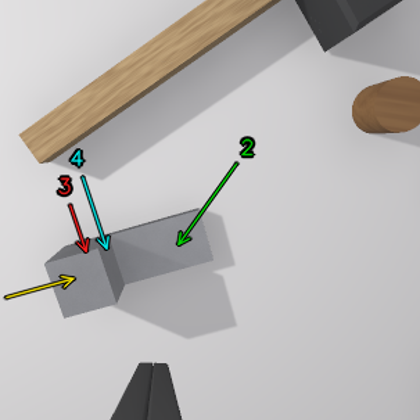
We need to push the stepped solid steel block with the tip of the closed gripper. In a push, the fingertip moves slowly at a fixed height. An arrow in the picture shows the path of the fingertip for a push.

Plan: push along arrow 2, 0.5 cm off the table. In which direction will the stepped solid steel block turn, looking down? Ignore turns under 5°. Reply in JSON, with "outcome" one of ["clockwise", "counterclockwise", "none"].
{"outcome": "clockwise"}
